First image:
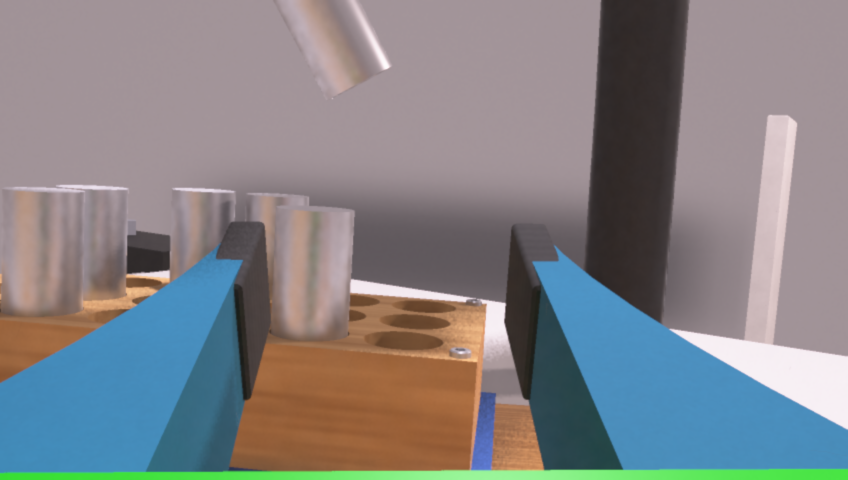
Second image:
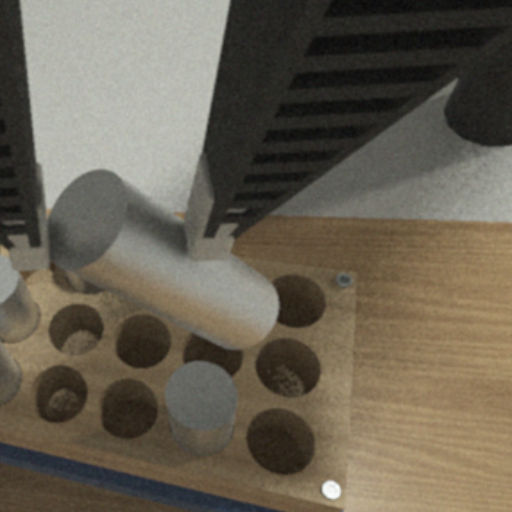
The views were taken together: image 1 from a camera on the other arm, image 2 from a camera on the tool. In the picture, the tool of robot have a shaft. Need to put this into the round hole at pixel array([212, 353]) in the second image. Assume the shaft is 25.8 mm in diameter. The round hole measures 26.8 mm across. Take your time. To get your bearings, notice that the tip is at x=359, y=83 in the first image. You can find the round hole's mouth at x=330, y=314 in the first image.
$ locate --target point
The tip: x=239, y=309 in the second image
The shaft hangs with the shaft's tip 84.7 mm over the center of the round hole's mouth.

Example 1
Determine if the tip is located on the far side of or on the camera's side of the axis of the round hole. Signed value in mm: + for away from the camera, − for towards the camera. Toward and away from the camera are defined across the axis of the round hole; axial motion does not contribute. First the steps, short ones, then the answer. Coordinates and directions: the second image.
The second image: tip at x=239, y=309, round hole at x=212, y=353
The first image: tip at x=359, y=83, round hole at x=330, y=314
Let g be the gap along the axis, d the offset away from the second image's camera, and s the offset to the right in the second image
s ≈ 8.3 mm
In the second image it looks 14.2 mm out along the axis: 0.35 g + 0.94 d - 0.04 s = 14.2
In the first image it looks 79.7 mm out along the axis: 0.98 g + 0.2 d - 0.03 s = 79.7
Solving: g = 84.9 mm, d = -16.1 mm
Final answer: -16.1
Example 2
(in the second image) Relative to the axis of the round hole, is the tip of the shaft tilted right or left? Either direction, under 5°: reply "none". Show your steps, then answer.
Tip at x=239, y=309
50 mm back along its center line: x=145, y=254
If it were straight, that would be at x=249, y=226
The difference has a component of 102.3 px left
At about 4.03 px/mm, that's 102.3 / 4.03 = 25.4 mm
Its rear end leans asin(25.4 / 50) = 31° that way, so its tip points right
Final answer: right
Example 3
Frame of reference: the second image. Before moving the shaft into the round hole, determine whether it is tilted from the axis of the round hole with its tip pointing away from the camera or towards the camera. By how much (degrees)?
8° away
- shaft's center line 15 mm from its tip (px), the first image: x=338, y=43
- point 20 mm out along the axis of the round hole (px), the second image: x=212, y=336
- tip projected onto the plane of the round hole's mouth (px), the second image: x=229, y=390
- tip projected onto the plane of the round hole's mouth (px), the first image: x=346, y=324
